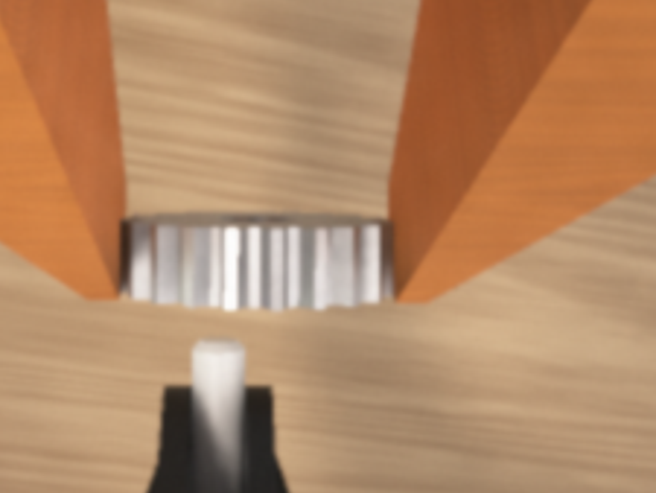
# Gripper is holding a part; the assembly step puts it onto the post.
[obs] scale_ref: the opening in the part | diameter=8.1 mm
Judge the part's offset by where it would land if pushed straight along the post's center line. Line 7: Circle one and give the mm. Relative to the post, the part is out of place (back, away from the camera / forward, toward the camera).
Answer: Forward, toward the camera, 17 mm
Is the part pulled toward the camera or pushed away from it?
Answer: pulled
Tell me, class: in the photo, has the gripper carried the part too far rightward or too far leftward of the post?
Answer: It has carried it too far rightward.
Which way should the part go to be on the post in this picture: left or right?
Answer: left
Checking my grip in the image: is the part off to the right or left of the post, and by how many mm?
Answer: Right, 4 mm
